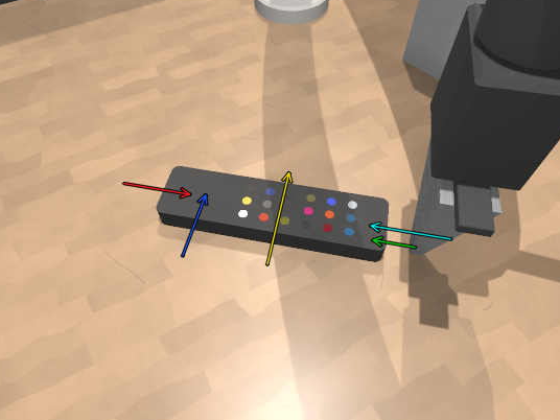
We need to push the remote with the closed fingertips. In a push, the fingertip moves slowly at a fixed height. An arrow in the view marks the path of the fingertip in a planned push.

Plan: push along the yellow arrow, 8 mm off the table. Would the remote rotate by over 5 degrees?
Yes.
